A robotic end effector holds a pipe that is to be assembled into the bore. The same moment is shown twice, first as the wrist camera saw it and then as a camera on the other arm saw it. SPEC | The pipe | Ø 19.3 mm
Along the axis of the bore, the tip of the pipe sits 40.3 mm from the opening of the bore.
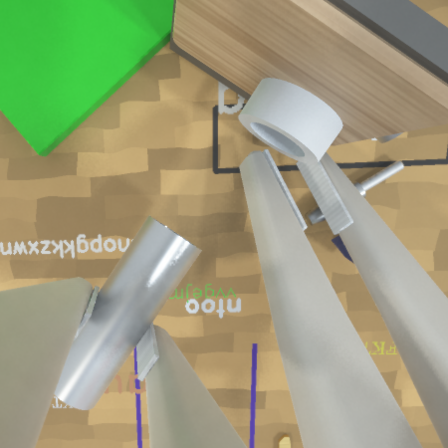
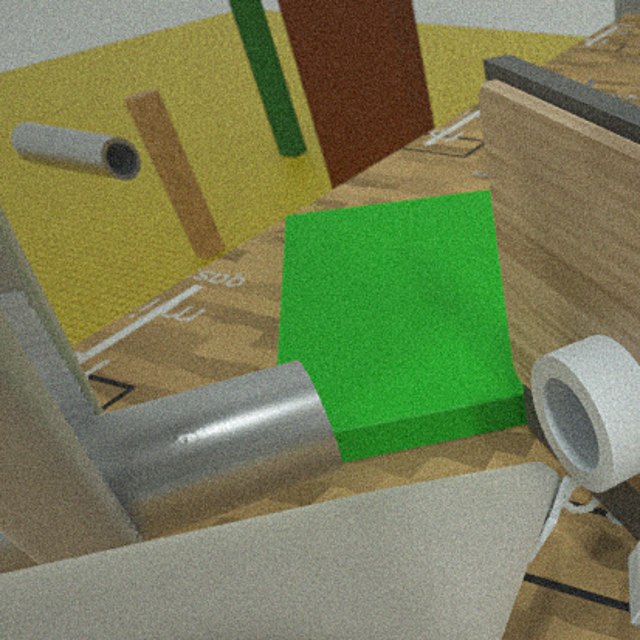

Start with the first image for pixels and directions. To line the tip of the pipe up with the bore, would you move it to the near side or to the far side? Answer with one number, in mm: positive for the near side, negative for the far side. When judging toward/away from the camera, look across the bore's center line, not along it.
-15.5

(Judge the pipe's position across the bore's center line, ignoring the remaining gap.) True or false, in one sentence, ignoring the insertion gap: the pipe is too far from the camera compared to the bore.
False, it is not too far from the camera.

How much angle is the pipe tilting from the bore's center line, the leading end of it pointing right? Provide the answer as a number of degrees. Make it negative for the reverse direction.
1

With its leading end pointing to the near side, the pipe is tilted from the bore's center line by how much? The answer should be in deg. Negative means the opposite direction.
-4
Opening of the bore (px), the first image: (277, 139)
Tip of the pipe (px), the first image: (175, 232)
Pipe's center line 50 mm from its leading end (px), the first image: (87, 363)
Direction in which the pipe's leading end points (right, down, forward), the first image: [0.54, -0.82, -0.17]
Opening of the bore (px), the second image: (569, 425)
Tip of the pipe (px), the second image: (319, 416)
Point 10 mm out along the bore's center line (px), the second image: (525, 446)
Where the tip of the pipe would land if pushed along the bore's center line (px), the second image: (530, 336)
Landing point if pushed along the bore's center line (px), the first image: (254, 111)
